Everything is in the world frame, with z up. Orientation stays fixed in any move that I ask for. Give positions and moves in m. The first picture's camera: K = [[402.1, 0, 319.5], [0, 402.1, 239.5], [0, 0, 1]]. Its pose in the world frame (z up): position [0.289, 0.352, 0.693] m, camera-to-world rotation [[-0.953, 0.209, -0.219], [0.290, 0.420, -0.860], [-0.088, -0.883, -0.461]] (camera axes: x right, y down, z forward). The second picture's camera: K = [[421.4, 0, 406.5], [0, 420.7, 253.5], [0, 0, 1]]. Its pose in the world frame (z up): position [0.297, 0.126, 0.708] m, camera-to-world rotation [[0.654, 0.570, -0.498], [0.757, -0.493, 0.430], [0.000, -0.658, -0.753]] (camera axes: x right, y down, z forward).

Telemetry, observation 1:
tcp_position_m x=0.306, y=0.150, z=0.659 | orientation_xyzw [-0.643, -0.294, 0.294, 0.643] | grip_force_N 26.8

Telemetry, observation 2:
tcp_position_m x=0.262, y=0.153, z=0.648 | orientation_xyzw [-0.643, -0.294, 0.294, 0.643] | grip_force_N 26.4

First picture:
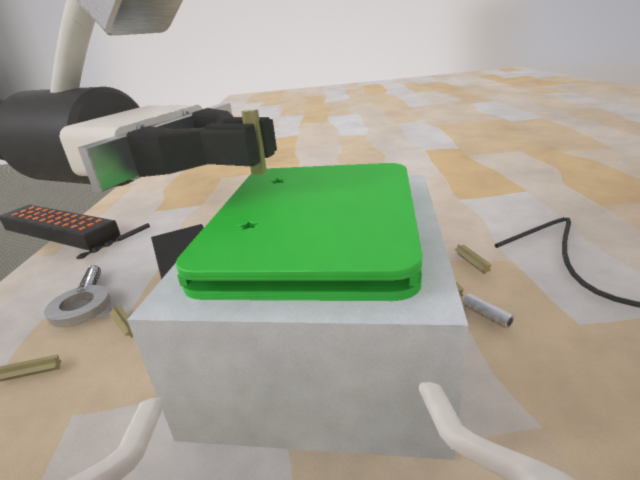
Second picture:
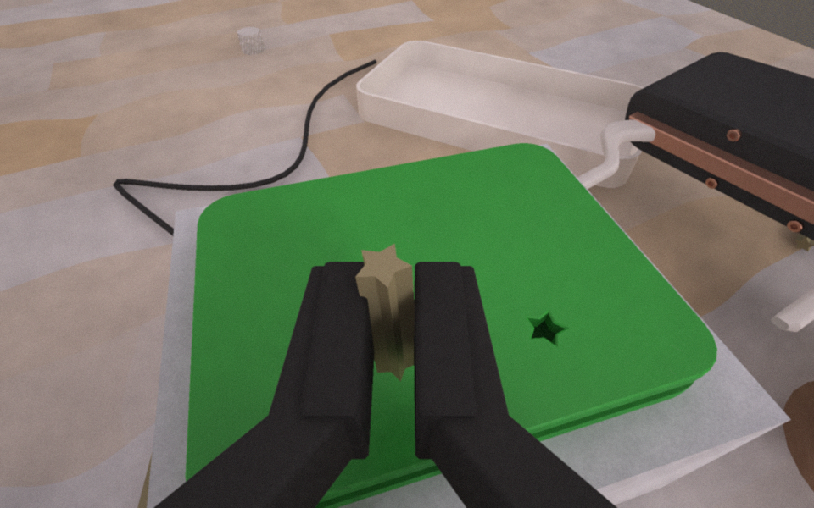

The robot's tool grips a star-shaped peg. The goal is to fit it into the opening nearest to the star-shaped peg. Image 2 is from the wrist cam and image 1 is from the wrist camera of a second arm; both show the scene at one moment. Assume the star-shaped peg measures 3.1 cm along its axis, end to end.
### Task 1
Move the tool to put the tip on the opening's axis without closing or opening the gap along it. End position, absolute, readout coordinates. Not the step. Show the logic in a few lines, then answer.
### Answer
Now at x=0.262, y=0.153, z=0.648
Move by x=-0.011, y=-0.015, z=0.000
x: 0.262 - 0.011 = 0.251
y: 0.153 - 0.015 = 0.138
z: 0.648 + 0.000 = 0.648
So: x=0.251, y=0.138, z=0.648
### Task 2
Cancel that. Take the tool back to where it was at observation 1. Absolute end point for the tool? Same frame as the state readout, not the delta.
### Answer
x=0.306, y=0.150, z=0.659
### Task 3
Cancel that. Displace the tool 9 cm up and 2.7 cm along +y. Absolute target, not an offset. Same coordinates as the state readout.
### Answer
x=0.262, y=0.180, z=0.738
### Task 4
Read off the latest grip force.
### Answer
26.4 N
